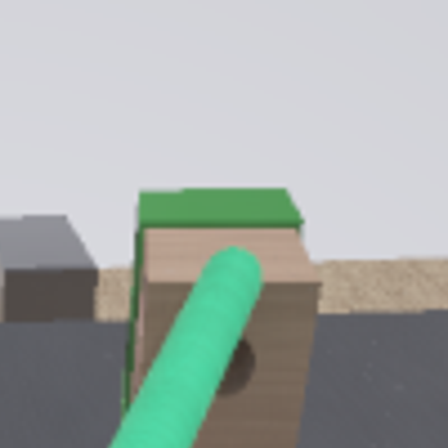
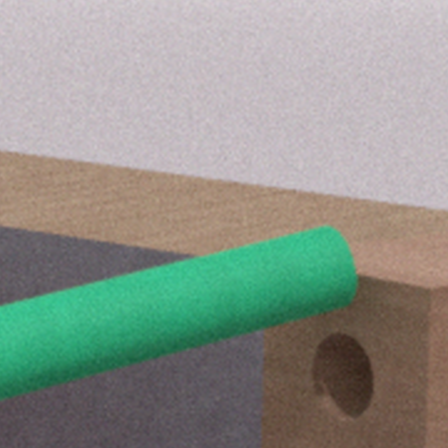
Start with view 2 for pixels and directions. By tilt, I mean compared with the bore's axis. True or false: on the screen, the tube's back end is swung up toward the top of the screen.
False
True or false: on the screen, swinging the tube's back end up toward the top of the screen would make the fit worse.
False
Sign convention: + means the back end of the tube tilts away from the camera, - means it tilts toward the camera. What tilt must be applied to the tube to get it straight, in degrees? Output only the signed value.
-13.9
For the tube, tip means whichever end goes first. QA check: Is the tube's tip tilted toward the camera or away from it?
The tip is tilted 13.9° toward the camera.
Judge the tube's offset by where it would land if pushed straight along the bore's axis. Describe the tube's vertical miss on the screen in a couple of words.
Too far up
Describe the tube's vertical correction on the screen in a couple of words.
Move it down
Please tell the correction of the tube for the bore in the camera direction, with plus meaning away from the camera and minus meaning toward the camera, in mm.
+2.3 mm
